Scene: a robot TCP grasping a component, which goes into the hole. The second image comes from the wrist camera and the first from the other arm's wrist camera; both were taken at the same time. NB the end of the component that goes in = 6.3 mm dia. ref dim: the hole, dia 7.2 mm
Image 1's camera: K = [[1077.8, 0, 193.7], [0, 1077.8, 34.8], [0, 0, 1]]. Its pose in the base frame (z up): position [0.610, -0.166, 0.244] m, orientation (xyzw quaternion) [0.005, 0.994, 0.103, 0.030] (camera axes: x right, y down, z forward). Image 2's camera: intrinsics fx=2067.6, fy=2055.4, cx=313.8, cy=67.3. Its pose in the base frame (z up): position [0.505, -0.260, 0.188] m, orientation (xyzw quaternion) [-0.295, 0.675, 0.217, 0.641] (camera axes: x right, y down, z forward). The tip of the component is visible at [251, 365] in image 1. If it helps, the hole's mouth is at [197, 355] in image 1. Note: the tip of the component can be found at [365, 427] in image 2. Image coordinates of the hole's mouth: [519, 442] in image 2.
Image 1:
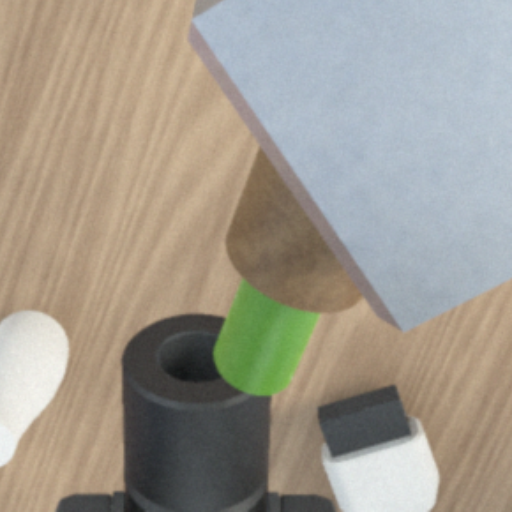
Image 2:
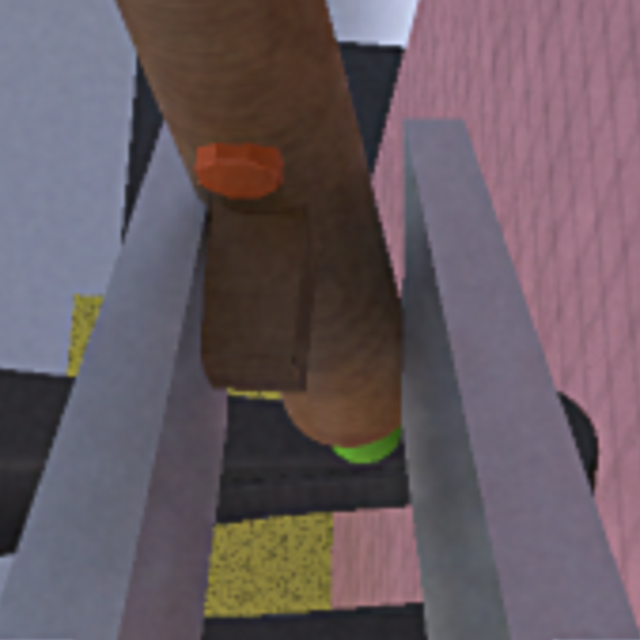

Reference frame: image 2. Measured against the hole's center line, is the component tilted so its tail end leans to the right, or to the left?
Left
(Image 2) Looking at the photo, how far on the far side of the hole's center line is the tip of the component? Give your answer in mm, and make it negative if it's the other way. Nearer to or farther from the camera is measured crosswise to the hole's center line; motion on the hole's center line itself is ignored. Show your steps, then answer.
Image 2: leading end at [365, 427], hole at [519, 442]
Image 1: leading end at [251, 365], hole at [197, 355]
Let g be the gap along the axis, d the offset away from image 2's camera, and s the offset to the right in image 2
s ≈ -13.1 mm
In image 2 it looks 0.2 mm out along the axis: 0.58 g + 0.81 d + 0.05 s = 0.2
In image 1 it looks -0.7 mm out along the axis: 0.8 g + 0.07 d + 0.6 s = -0.7
Solving: g = 9.4 mm, d = -5.7 mm
Answer: -5.7
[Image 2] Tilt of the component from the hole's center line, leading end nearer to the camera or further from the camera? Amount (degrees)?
Further, 17°
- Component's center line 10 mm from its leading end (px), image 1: [292, 267]
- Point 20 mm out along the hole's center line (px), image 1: [198, 162]
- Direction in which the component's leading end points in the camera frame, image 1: [-0.28, 0.85, 0.45]
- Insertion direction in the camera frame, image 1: [0.00, 0.94, 0.35]
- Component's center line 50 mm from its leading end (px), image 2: [275, 157]
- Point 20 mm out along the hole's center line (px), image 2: [528, 297]
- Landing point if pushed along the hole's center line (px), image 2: [366, 492]
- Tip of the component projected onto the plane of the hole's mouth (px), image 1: [249, 463]
